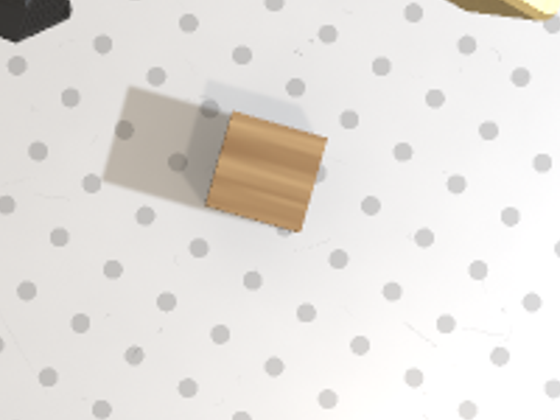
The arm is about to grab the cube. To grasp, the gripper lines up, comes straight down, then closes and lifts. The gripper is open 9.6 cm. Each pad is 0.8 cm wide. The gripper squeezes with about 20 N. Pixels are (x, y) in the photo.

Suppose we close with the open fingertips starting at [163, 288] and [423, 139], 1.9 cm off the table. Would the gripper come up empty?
Yes
